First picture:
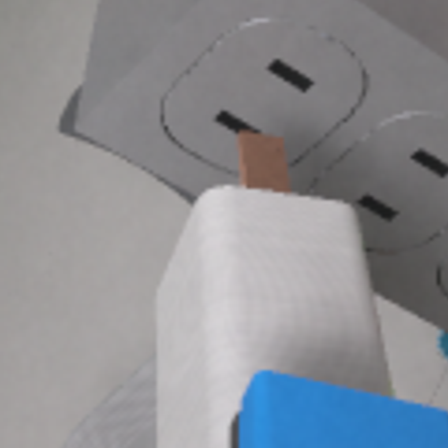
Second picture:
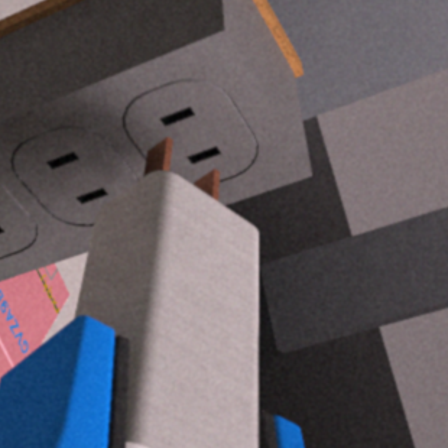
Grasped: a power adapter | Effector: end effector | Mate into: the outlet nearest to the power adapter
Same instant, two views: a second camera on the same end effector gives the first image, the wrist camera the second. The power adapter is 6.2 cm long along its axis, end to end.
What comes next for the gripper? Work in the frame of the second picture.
Tilt the power adapter's tail end 4° right and 3° toward the camera, pivoting on its tip. Roll it 21° clockwise, as seen from its tail end. Shift the power adapter 1 mm right and 4 mm away from the camera. Then push it straight in.

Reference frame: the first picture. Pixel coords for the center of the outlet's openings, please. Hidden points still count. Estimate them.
(263, 101)

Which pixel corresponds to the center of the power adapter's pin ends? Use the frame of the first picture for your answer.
(245, 165)

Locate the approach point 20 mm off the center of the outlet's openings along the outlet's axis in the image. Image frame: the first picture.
(265, 200)

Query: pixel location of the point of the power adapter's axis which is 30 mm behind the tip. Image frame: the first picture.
(264, 353)

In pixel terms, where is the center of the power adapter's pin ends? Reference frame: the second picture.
(184, 160)

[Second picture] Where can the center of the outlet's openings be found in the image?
(191, 136)

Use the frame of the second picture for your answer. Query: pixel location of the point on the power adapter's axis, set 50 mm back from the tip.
(156, 412)

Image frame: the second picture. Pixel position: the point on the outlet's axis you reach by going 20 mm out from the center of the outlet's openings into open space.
(191, 207)

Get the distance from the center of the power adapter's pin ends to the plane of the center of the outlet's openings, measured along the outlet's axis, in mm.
11 mm

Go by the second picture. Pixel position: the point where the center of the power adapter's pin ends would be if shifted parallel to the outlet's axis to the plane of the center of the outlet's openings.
(184, 124)

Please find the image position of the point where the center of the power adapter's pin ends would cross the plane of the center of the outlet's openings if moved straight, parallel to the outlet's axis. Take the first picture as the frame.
(245, 114)
